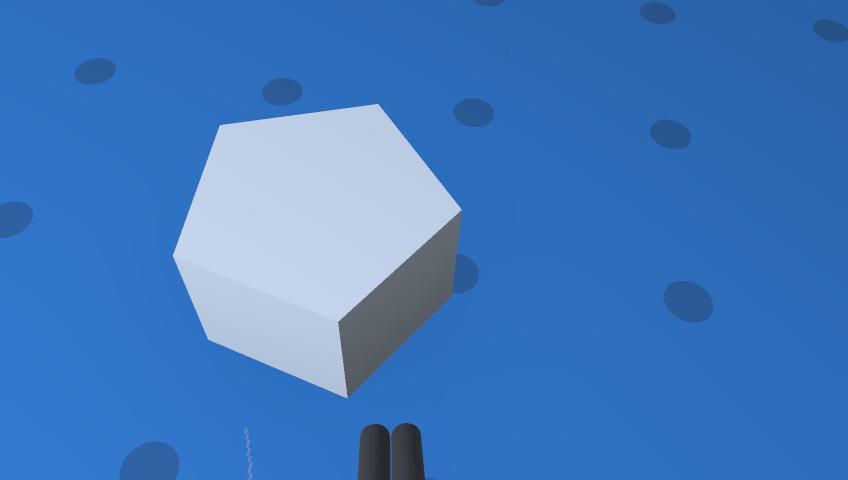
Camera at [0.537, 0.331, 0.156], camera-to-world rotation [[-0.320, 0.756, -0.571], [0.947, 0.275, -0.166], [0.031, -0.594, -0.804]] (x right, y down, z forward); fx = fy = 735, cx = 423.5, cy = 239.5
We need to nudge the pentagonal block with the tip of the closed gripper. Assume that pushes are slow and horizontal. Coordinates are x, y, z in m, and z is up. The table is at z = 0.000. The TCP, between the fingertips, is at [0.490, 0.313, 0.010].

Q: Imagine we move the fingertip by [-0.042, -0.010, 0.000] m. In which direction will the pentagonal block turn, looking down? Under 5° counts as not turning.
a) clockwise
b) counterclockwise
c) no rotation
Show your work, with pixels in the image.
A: The push goes from [391, 469] to [414, 287].
In the image, it goes mostly up.
The center of mass is at [321, 244]. Projected to the push's height, it's at [324, 260].
The push's line passes right of the center of mass.
Pushing up, right of the center of mass, turns it counterclockwise.
Answer: b

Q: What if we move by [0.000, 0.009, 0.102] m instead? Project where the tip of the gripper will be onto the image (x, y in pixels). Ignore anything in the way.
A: [480, 99]
